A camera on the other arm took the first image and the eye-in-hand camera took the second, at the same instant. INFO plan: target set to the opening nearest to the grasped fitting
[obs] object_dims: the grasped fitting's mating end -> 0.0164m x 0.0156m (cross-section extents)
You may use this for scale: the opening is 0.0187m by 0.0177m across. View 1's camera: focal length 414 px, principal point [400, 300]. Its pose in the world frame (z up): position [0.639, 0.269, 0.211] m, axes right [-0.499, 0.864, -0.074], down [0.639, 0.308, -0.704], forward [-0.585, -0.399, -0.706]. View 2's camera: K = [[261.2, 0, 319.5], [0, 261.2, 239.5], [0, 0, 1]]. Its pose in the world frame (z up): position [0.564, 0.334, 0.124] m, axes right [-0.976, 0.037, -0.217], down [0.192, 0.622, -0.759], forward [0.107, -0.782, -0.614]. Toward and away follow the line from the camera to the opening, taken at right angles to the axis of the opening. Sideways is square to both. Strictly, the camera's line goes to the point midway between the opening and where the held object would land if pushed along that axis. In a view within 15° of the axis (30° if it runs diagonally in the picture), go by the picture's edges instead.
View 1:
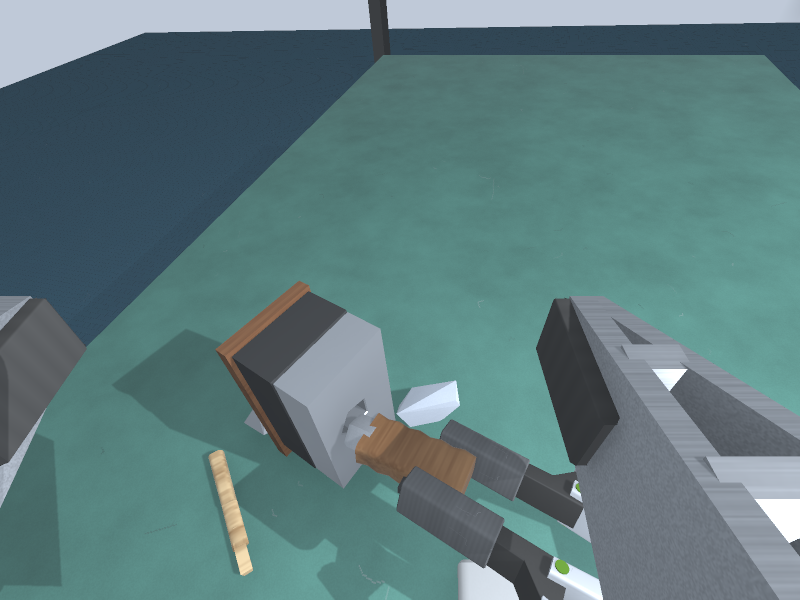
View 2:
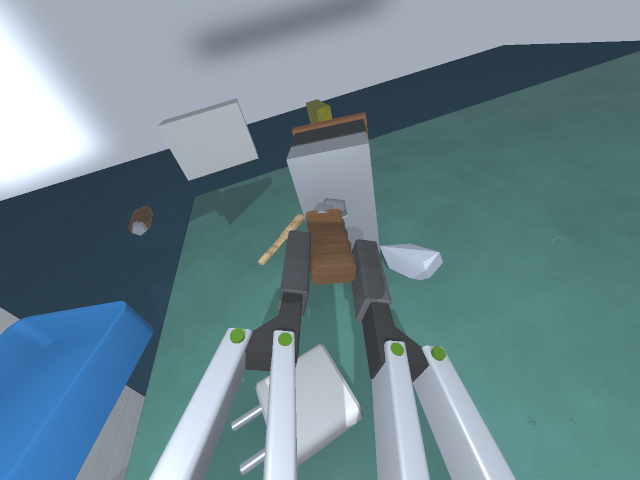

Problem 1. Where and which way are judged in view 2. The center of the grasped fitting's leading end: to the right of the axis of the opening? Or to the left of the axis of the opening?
Left
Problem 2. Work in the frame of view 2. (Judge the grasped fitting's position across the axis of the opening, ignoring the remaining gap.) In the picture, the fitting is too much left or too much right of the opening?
Too much left
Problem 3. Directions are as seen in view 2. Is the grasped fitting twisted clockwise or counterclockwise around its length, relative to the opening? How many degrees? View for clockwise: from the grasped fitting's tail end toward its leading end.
10.4 deg clockwise
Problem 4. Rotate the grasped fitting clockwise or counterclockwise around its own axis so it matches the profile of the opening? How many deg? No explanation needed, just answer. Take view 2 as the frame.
10.4 deg counterclockwise
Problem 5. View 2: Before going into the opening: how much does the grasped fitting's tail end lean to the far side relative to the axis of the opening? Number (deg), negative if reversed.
-2.2
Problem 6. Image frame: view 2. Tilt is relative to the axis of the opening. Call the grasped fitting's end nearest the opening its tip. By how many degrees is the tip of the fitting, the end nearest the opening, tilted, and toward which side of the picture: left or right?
8.1° to the left
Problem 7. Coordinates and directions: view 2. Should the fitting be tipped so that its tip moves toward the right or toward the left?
Its tip should move toward the right.
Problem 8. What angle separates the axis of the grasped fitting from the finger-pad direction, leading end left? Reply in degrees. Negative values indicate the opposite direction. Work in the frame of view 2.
4.6
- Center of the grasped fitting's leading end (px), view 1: [353, 430]
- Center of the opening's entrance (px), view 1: [355, 417]
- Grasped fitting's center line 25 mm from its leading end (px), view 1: [401, 452]
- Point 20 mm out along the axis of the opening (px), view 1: [388, 439]
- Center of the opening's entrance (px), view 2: [333, 210]
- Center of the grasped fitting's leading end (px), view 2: [322, 212]
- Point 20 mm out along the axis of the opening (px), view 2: [332, 228]
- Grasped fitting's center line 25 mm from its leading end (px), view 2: [326, 235]
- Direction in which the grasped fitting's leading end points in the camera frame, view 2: [-0.09, -0.61, 0.79]
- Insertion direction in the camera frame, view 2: [0.05, -0.64, 0.77]
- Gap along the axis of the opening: 4.4 mm
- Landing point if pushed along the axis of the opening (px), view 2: [322, 208]
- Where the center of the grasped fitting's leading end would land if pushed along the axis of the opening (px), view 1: [345, 425]
